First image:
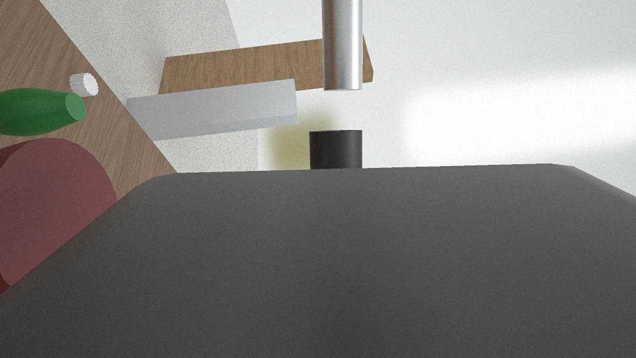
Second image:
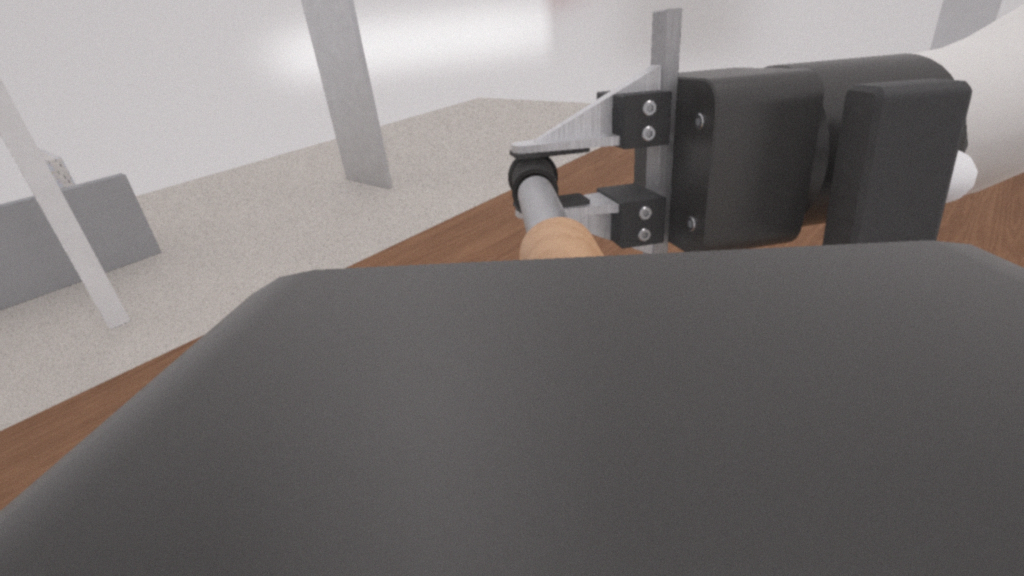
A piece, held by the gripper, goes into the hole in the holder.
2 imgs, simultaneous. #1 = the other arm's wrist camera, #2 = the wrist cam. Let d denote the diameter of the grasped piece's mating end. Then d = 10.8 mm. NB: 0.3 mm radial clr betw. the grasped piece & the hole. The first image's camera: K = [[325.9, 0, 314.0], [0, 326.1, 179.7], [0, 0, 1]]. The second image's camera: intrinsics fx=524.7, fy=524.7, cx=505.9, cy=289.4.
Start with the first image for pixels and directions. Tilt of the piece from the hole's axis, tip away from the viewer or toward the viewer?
Away

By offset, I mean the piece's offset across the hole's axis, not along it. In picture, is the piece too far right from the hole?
Yes

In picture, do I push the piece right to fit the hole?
No

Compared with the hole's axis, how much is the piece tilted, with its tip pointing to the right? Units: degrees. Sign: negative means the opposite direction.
0

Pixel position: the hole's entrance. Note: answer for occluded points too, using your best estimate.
[335, 130]

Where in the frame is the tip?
[342, 90]

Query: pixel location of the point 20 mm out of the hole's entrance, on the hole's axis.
[334, 56]

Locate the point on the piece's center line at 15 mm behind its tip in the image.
[342, 31]

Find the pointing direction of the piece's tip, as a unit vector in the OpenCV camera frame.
[0.03, 0.98, 0.22]

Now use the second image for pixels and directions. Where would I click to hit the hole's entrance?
[535, 192]

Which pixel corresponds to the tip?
[535, 194]

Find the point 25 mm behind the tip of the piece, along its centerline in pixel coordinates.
[544, 217]

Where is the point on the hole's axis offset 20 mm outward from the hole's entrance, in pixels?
[537, 209]

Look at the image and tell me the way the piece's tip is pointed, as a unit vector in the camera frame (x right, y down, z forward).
[-0.04, -0.41, 0.91]

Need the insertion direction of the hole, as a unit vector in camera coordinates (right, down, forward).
[0.01, -0.41, 0.91]

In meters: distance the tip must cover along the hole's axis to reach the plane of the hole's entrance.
0.011 m

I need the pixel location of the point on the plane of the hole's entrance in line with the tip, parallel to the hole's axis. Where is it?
[534, 185]

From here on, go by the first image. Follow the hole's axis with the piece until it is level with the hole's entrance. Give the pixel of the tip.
[343, 130]

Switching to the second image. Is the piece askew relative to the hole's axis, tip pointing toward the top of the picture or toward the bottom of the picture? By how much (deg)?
0 degrees

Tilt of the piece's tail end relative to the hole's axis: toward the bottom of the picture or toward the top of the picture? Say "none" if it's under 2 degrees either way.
none
